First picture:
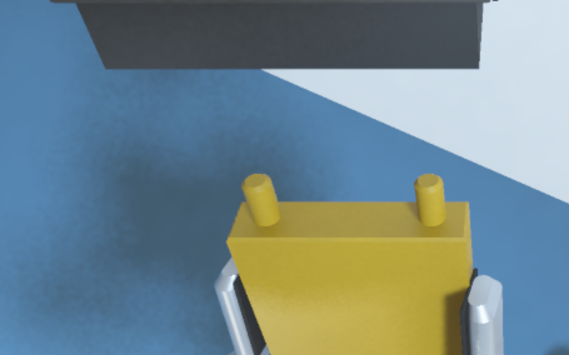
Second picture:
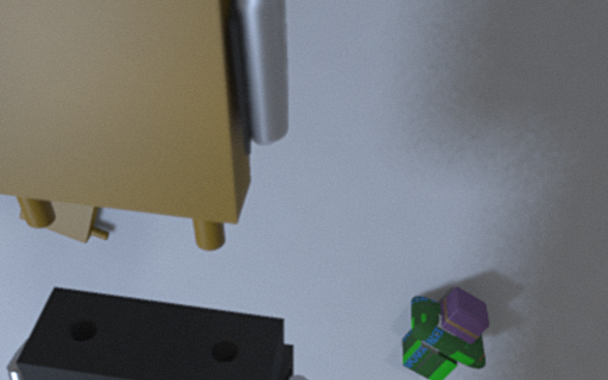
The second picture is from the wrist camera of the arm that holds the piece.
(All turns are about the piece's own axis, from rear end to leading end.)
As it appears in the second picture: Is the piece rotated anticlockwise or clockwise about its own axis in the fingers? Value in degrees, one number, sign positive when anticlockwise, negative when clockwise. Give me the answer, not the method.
-9
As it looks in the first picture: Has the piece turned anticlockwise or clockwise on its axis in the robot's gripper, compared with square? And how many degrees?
anticlockwise, 9 deg
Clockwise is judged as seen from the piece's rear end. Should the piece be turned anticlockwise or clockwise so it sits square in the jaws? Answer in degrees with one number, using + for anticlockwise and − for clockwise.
9
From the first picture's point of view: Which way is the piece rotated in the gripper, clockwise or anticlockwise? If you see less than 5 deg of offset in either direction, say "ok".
anticlockwise
